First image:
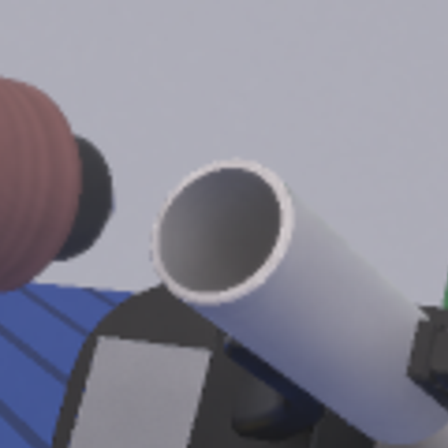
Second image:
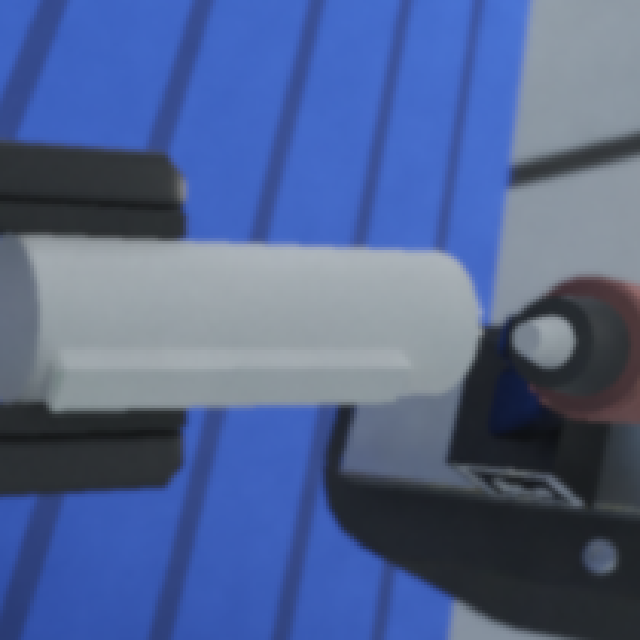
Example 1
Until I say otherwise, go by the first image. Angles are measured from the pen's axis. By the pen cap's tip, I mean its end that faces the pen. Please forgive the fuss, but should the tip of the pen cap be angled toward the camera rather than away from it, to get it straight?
No

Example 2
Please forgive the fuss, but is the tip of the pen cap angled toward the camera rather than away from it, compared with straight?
Yes

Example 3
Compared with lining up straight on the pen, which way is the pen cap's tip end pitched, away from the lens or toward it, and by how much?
Toward the lens, 3°

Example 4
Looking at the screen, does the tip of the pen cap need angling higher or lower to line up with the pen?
Lower

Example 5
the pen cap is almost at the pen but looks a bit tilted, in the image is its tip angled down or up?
its tip is angled up.

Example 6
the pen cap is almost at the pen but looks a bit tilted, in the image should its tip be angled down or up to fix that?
its tip should be angled down.
